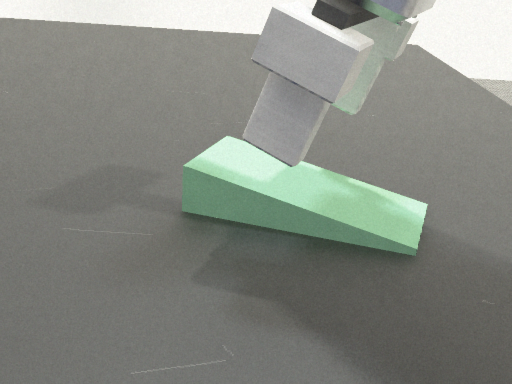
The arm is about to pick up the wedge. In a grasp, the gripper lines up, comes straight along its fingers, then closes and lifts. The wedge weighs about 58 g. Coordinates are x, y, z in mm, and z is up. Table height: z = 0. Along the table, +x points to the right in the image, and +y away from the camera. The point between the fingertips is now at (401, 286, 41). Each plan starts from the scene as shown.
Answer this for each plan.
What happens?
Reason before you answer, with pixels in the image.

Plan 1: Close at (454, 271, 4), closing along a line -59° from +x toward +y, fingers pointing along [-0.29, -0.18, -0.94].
Open fingertips: (366, 193) and (499, 262)
Their height above the table: 4 mm
Way in: a finger hits the wedge at (366, 183).
Answer: A finger hits the wedge on the way in.

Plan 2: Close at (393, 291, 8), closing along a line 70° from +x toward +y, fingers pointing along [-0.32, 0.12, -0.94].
Open fingertips: (253, 220) and (307, 166)
Their height above the table: 8 mm
Way in: clear.
The fingers overlap it by 8 mm from their tips.
Width at the pads: 52 mm
Once gripped, the pads press on it head-on.
Weight: about 58 g
Center of mass: (282, 191)
The pads can hold that.
Answer: It's held firmly, and lifts cleanly.

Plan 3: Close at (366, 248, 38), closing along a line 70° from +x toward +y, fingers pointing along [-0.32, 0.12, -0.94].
Open fingertips: (174, 183) and (258, 128)
Their height above the table: 38 mm
Way in: clear.
Between the pads: nothing. They close 19 mm short of it.
Answer: The fingers miss it, and close on air.

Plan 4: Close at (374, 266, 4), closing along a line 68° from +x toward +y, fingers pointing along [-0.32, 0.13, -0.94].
Open fingertips: (198, 254) and (271, 189)
Their height above the table: 4 mm
Way in: a finger hits the wedge at (303, 174).
Answer: A finger hits the wedge on the way in.

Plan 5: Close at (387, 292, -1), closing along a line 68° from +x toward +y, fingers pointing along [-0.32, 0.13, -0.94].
Open fingertips: (235, 237) and (295, 181)
Their height above the table: -1 mm
Way in: a finger hits the table at (249, 253).
Answer: A finger hits the table on the way in.
